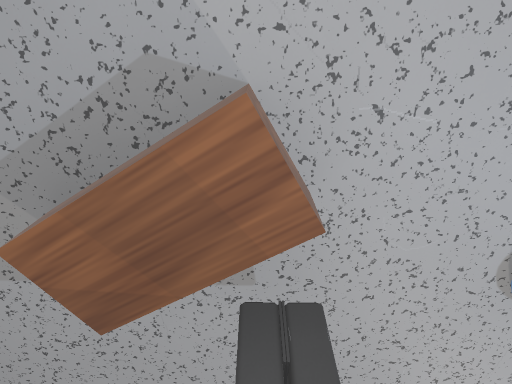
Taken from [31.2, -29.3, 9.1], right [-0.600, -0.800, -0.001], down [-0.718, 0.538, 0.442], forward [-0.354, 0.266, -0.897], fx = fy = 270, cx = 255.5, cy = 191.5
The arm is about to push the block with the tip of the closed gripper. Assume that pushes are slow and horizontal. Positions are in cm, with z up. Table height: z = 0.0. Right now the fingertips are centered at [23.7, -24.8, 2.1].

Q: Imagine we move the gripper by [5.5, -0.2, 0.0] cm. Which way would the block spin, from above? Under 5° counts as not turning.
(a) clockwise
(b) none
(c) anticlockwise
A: c

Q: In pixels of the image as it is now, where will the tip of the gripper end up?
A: [181, 211]

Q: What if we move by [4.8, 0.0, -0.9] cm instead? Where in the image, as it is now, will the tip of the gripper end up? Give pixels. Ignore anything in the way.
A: [198, 216]
